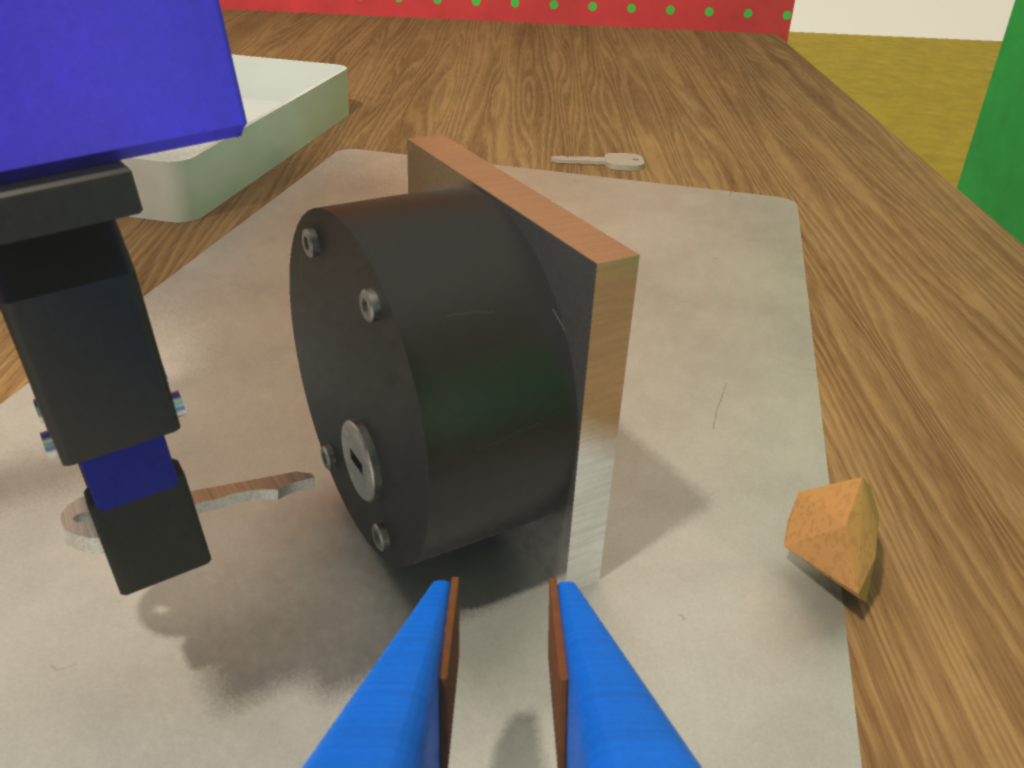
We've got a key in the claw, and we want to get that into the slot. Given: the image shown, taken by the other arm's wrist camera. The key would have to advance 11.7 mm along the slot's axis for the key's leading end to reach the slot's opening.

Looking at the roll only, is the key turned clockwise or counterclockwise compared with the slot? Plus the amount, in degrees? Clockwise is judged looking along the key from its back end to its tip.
8° counterclockwise

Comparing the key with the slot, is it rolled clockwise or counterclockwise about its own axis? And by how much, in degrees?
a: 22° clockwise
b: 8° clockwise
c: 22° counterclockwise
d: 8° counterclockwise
d

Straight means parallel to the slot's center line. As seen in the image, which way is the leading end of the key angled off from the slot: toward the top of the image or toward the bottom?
bottom

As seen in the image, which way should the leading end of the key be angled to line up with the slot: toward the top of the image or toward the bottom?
top

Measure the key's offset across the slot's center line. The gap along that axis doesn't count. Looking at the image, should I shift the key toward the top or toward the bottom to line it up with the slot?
Shift it toward the top of the image.

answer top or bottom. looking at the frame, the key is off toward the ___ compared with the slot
bottom

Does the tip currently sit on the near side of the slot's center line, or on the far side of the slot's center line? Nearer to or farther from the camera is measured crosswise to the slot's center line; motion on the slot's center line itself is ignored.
Near side

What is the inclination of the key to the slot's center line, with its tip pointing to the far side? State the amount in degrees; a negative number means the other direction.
3
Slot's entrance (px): (356, 461)
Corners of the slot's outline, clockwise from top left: (350, 447), (362, 464), (363, 475), (350, 458)
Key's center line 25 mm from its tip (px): (204, 501)
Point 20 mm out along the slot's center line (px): (275, 485)
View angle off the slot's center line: 74°
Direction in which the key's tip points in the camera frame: [0.86, -0.13, 0.49]
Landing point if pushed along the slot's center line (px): (360, 466)
